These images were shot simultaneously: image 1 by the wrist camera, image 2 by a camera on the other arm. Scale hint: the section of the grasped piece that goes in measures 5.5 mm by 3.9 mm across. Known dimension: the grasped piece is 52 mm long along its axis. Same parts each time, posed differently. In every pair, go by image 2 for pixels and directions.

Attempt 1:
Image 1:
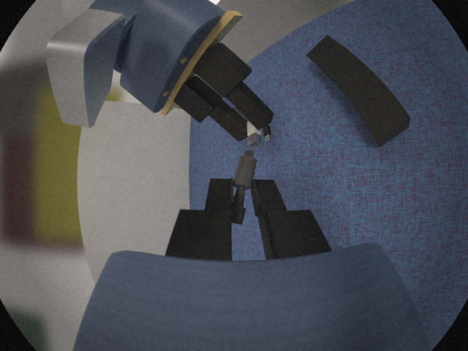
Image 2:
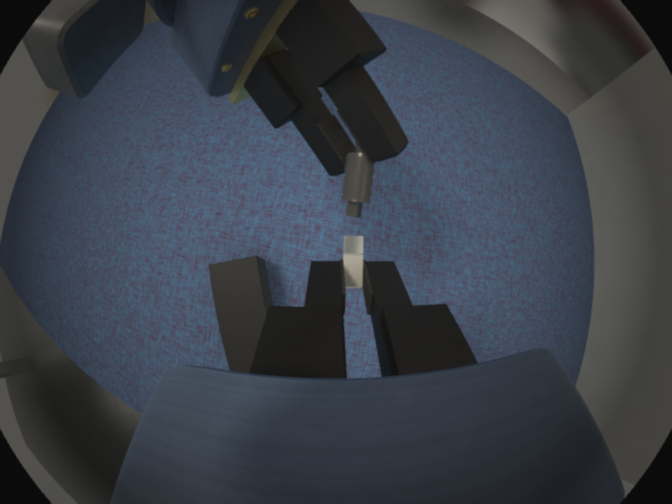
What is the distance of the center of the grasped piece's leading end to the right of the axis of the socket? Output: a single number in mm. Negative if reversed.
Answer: 0.0
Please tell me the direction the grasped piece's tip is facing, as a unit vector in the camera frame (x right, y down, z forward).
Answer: [-0.12, 0.96, 0.25]

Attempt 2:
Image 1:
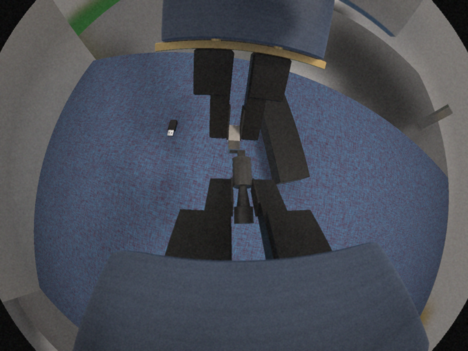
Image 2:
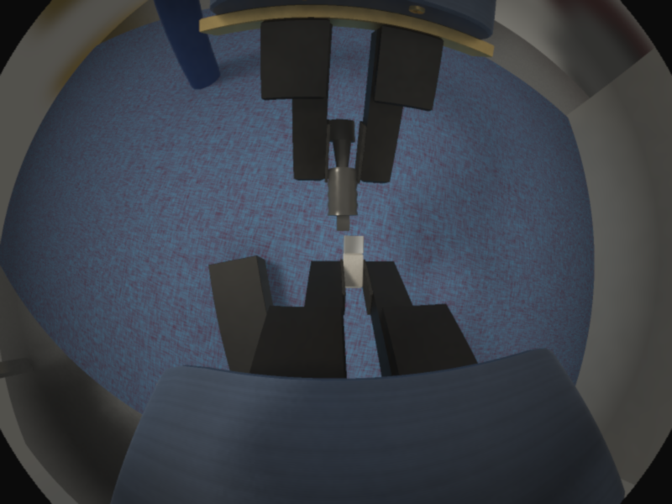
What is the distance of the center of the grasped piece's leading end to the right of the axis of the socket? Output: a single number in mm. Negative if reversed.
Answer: -4.7
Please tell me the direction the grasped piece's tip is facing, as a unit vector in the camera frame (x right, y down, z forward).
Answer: [0.01, 0.99, 0.11]

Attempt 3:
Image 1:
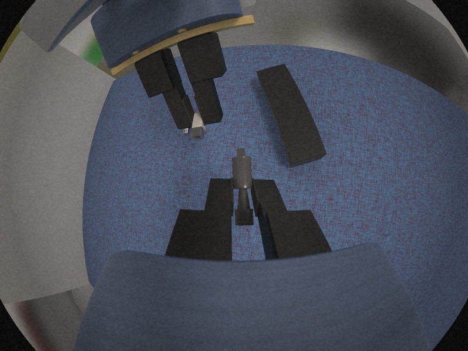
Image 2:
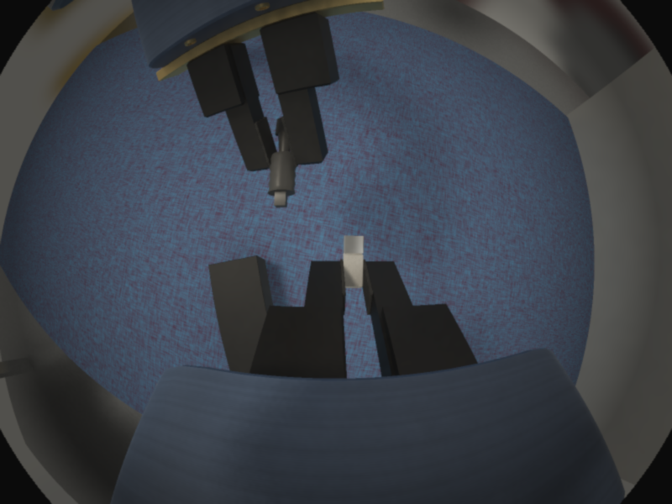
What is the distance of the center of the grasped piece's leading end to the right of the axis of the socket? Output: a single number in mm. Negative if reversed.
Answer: -34.1
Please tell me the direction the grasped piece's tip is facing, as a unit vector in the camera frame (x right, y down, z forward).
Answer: [0.01, 0.99, -0.10]

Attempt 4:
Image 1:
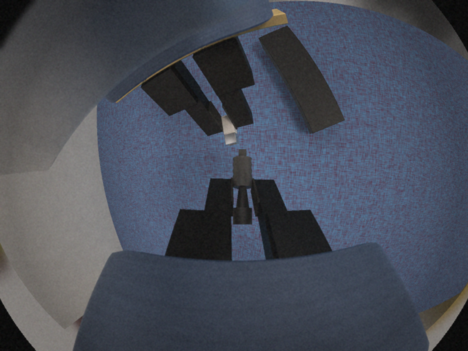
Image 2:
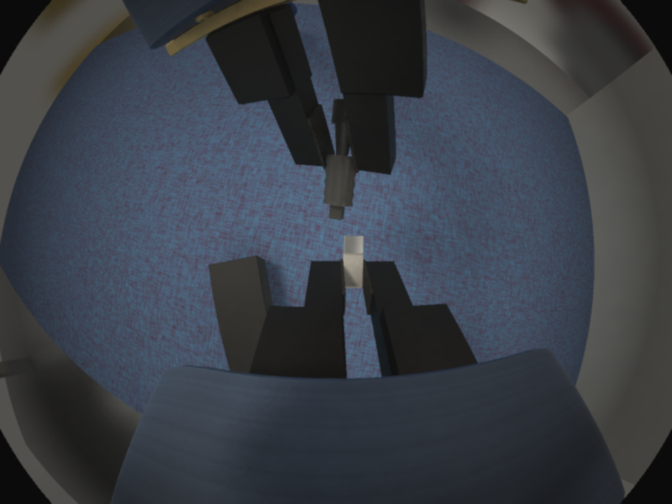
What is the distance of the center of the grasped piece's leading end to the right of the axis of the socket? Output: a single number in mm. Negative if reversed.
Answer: -7.7
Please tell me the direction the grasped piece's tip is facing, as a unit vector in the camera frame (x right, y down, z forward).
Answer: [-0.09, 0.92, 0.39]
